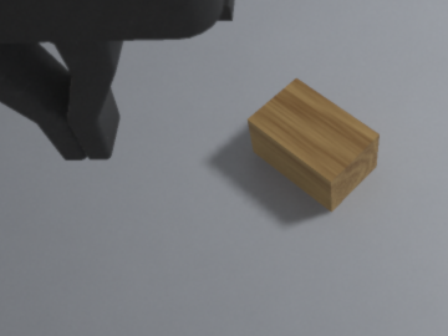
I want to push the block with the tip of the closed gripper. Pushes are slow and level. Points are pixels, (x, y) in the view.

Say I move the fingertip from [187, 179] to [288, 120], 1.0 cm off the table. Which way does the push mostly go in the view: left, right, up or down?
right

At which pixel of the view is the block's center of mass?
[313, 143]

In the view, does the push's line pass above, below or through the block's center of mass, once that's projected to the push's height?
Above it

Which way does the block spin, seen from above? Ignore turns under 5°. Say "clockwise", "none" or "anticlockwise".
clockwise
